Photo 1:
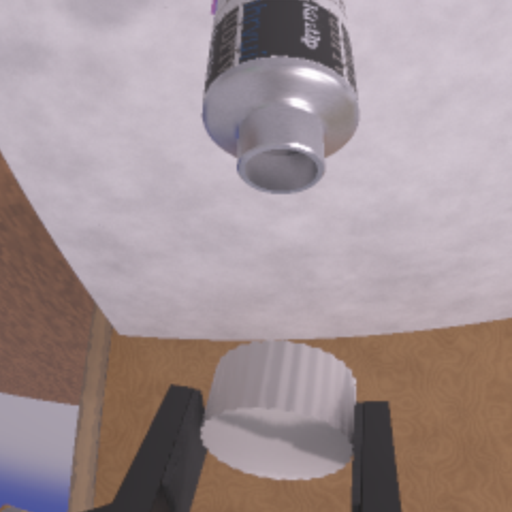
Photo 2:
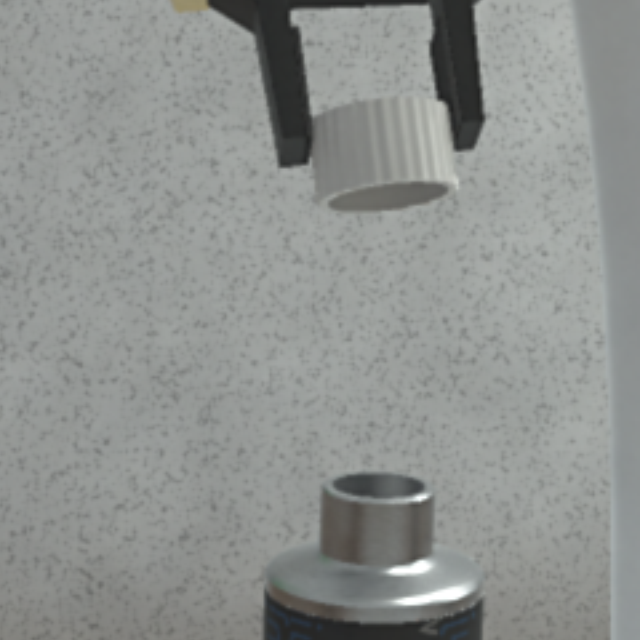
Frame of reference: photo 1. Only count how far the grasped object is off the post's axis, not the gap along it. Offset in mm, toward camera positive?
1.9 mm
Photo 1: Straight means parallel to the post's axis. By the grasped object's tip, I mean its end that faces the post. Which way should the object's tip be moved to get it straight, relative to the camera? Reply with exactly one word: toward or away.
toward
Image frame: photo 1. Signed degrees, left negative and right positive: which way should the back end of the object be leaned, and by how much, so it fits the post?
+7.7°
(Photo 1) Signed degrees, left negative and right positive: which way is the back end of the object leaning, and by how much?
-7.7°
